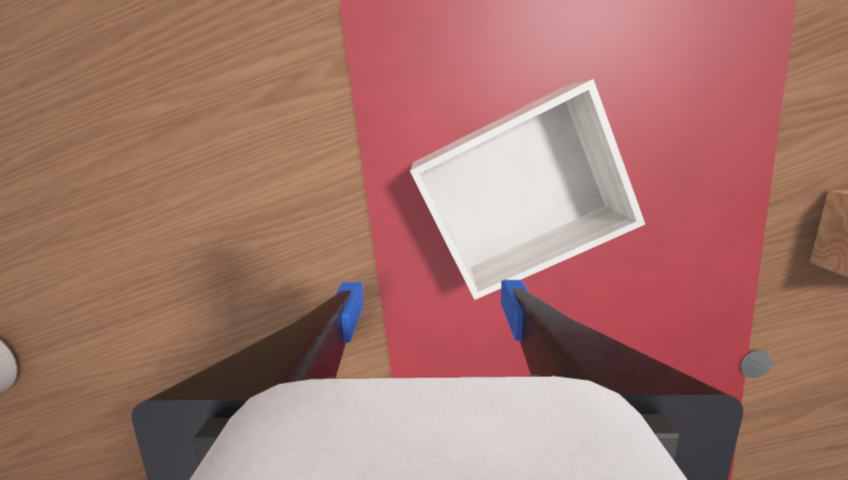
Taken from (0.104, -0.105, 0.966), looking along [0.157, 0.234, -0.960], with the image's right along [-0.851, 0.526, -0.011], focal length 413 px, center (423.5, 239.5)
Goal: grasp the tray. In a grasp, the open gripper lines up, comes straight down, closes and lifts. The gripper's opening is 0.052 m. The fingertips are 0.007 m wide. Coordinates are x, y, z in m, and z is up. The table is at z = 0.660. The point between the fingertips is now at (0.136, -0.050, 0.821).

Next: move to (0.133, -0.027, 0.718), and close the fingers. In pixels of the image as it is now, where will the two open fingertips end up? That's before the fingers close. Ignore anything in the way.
(412, 253) and (495, 252)

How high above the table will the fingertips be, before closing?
0.058 m

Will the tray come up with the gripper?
No

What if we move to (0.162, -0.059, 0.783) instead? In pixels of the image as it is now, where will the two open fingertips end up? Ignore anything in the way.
(319, 272) and (429, 270)

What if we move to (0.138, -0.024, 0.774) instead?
(404, 297) and (507, 296)

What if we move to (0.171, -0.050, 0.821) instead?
(290, 336) and (422, 334)

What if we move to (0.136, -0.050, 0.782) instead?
(376, 259) and (486, 257)
